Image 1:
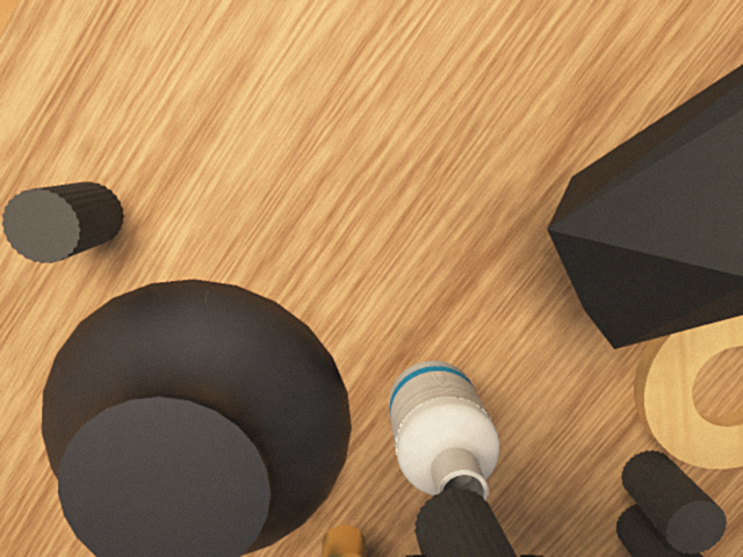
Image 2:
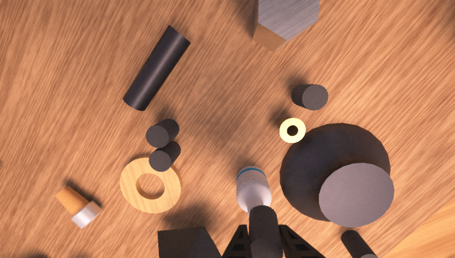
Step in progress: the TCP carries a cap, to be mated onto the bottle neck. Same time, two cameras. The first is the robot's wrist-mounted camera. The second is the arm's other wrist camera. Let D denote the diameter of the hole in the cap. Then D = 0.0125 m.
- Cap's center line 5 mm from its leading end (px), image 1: (460, 540)
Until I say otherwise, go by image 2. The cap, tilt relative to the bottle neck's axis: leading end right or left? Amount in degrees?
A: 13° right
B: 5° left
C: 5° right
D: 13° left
C
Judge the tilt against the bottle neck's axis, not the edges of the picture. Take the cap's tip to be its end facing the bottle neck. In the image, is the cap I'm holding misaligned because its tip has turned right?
Yes
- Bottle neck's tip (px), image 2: (256, 214)
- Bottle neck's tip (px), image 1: (463, 493)
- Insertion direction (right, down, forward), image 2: [0.05, -0.24, 0.97]
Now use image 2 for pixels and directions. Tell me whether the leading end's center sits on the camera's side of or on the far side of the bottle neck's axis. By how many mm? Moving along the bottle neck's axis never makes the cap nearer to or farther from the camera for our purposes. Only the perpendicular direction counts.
Camera's side, 2.1 mm
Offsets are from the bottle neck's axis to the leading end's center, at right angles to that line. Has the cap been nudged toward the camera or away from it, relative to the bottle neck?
Toward it
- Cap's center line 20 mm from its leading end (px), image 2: (264, 244)
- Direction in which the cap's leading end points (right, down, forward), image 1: [-0.13, -0.23, 0.96]
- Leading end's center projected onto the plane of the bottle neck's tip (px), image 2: (261, 210)
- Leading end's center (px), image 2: (262, 217)
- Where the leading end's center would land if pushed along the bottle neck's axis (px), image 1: (448, 504)
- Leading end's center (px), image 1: (453, 523)
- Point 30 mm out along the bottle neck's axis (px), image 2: (263, 256)
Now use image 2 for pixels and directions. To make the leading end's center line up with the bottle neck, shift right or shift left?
Left
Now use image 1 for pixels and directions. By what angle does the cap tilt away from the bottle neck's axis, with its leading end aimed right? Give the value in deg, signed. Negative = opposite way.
-5
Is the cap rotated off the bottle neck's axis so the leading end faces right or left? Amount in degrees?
Left, 5°
